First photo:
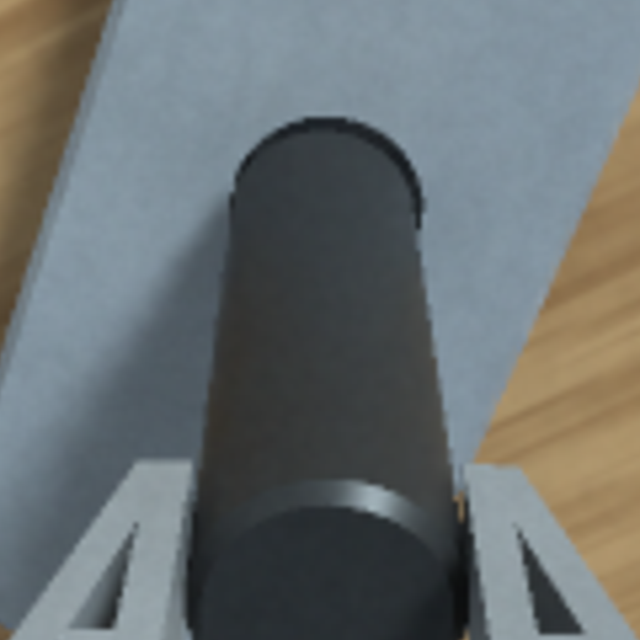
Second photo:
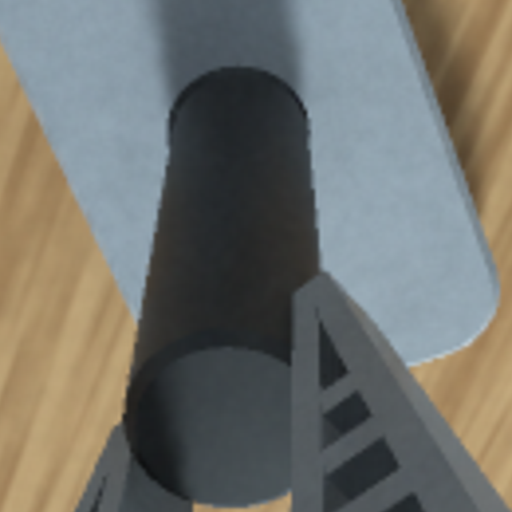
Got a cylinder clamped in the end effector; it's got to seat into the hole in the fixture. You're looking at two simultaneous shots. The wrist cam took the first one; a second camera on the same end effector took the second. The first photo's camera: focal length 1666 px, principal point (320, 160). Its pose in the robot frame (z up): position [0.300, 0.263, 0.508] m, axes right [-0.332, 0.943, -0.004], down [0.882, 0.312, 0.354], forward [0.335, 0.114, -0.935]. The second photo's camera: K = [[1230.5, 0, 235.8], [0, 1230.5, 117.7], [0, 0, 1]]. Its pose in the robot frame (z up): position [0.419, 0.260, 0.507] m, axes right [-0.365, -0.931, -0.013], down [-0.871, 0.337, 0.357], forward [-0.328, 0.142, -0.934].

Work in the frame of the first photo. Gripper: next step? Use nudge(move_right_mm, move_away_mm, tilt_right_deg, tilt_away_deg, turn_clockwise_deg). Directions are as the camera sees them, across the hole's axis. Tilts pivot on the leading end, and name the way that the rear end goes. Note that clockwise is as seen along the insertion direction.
nudge(0.4, 0.0, 0, 0, 0)
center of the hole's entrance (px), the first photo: (326, 207)
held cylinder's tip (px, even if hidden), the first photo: (322, 213)
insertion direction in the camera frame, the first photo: [0.00, -0.35, 0.94]
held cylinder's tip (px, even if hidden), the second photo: (240, 136)
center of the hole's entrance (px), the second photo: (238, 134)
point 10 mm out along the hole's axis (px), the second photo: (237, 162)
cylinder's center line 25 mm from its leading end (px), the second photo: (237, 216)
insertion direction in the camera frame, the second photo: [0.01, -0.36, 0.93]
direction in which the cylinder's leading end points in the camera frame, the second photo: [0.02, -0.36, 0.93]
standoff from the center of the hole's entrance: 1 mm
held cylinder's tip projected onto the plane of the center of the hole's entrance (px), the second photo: (240, 132)
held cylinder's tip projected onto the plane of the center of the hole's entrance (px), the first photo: (322, 207)
